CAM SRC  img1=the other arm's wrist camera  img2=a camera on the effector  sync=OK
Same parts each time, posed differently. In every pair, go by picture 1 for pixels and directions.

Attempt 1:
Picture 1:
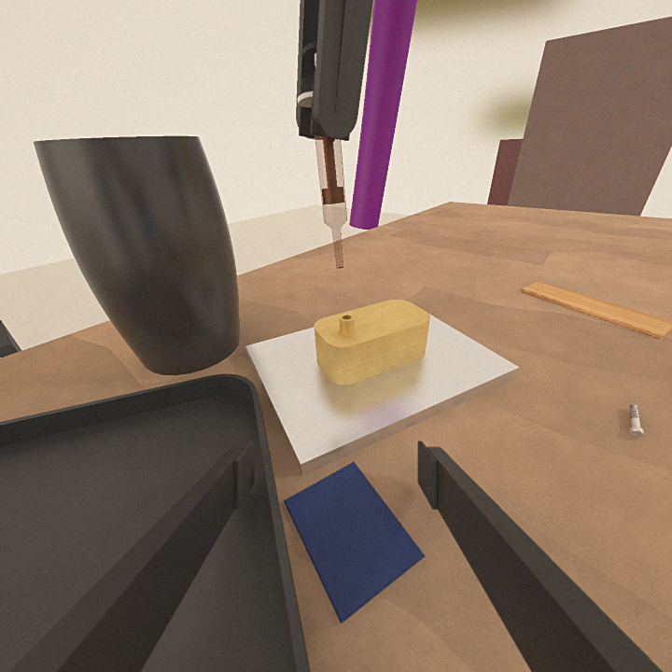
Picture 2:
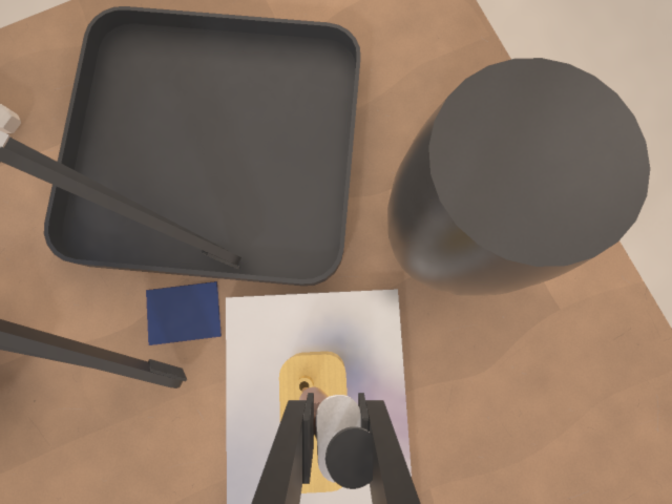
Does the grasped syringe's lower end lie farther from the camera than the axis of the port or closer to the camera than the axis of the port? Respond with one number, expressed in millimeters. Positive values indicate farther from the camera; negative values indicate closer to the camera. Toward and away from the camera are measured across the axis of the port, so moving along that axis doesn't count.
1.7

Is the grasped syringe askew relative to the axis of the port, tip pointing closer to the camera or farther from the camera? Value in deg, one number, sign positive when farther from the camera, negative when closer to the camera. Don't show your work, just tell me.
-11

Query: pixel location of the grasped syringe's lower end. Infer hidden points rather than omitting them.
[340, 267]

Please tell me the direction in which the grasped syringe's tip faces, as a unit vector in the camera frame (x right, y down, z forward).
[0.10, 0.93, 0.35]

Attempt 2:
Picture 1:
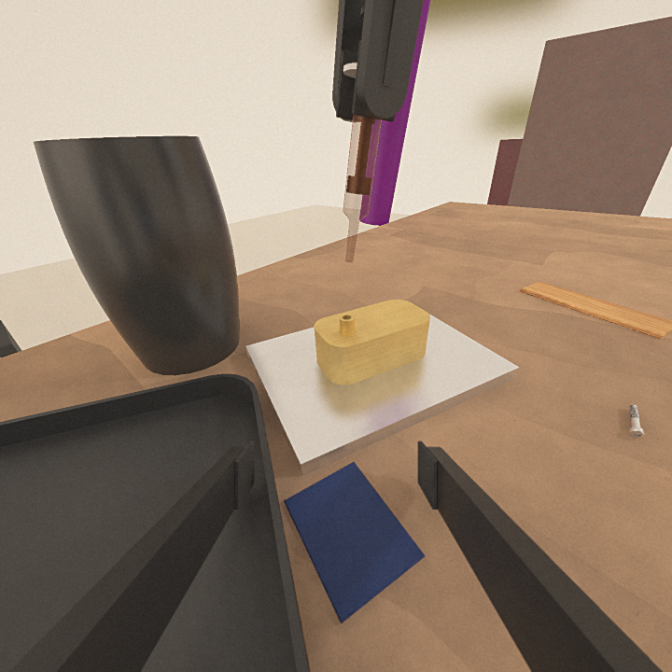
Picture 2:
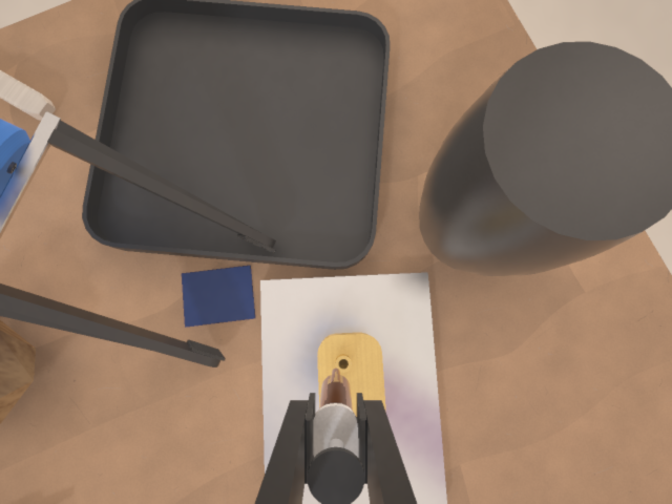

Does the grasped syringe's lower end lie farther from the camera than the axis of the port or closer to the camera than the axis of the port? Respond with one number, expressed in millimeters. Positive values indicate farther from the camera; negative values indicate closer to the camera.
-3.4

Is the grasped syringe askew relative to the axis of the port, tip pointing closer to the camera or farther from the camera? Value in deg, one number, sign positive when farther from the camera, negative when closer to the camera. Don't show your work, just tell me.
-4

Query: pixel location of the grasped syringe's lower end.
[349, 261]

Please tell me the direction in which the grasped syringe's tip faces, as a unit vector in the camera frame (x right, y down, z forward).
[-0.10, 0.87, 0.47]

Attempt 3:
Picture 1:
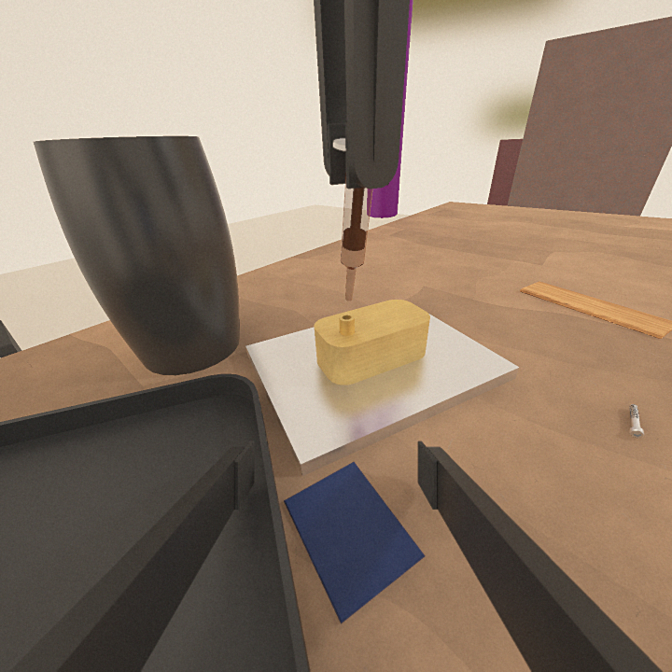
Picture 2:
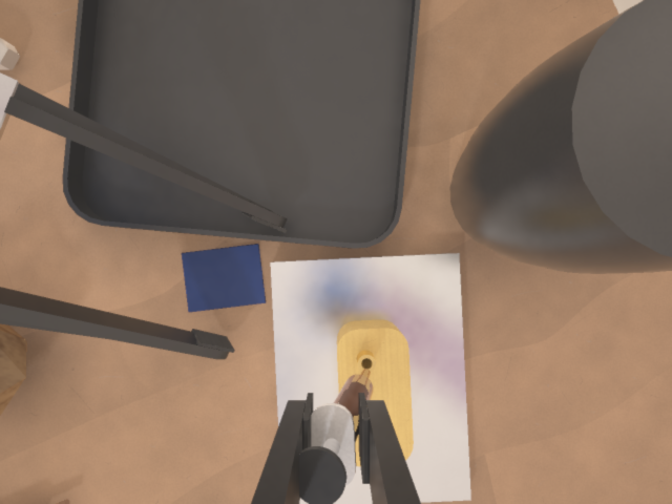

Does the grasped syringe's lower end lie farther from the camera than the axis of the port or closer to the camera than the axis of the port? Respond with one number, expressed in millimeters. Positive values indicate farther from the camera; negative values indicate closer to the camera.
-0.5

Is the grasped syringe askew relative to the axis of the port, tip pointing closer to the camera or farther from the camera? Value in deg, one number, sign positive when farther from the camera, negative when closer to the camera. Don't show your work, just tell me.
11

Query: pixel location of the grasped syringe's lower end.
[348, 299]

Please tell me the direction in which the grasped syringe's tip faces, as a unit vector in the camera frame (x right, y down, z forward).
[-0.05, 0.74, 0.67]
